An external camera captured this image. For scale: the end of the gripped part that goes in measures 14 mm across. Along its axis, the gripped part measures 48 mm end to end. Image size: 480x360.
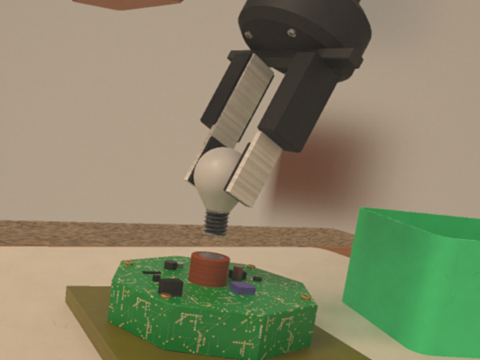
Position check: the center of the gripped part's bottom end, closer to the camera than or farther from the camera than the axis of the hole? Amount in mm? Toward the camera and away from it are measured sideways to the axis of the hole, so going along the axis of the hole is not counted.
Can't tell exactly from this view: somewhere between 4.0 mm closer and 8.0 mm farther. A closer look or another angle would help.
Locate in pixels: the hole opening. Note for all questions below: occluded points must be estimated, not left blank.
(210,255)
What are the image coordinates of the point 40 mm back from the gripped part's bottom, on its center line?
(224,162)
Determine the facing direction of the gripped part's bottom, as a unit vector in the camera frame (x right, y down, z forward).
[-0.13, 0.96, 0.23]
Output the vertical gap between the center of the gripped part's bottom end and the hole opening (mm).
11.7 mm
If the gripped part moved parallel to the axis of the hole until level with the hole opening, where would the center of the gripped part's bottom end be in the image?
(211,255)
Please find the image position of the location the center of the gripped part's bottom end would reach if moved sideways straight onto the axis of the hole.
(213,235)
